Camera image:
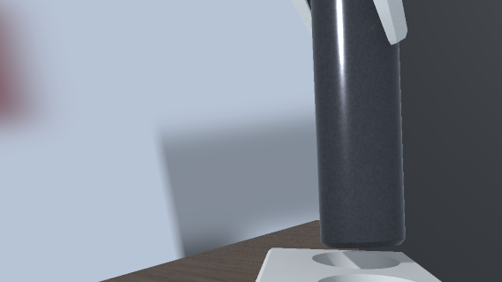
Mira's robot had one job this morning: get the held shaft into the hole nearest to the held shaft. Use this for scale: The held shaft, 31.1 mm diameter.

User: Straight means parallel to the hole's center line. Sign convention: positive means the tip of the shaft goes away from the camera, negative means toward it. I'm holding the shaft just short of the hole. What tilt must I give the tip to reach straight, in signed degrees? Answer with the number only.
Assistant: 5

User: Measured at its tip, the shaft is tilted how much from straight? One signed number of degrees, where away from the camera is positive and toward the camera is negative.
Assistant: -5°

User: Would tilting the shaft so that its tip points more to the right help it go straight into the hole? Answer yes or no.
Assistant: no

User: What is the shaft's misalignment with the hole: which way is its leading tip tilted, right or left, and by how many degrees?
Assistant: Right, 5 degrees

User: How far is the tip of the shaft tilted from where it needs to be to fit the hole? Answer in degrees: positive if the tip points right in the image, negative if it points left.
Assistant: +5°

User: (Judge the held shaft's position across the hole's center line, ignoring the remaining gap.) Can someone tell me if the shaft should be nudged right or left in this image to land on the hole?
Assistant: It should be nudged left.

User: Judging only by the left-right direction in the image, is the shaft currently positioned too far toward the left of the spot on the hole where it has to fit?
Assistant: No
